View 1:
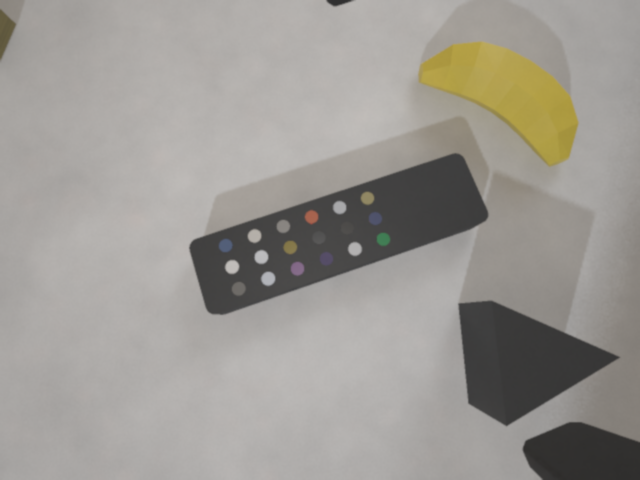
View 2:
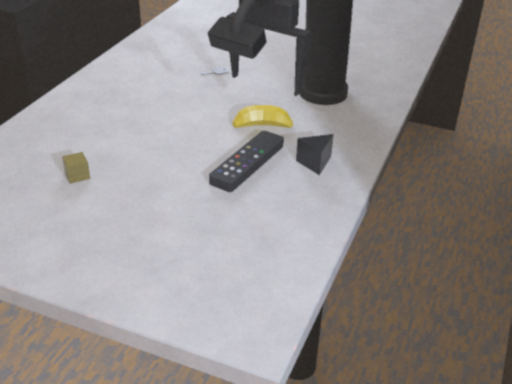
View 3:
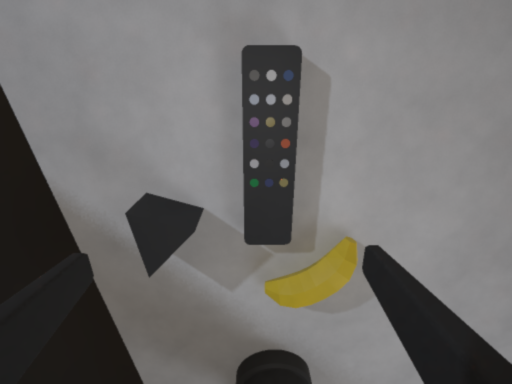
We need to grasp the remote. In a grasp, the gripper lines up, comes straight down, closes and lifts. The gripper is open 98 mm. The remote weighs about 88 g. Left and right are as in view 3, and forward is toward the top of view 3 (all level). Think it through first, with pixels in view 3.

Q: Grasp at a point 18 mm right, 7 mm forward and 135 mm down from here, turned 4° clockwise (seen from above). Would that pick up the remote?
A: Open fingertips: [203, 151] and [321, 158]
Their height above the table: 5 mm
Way in: clear.
The fingers overlap it by 12 mm from their tips.
Width at the pads: 42 mm
Once gripped, the pads press on it head-on.
Weight: about 88 g
Center of mass: [268, 156], 1 mm horizontally from the middle of where it's gripped
The pads can hold that.
Answer: Yes.
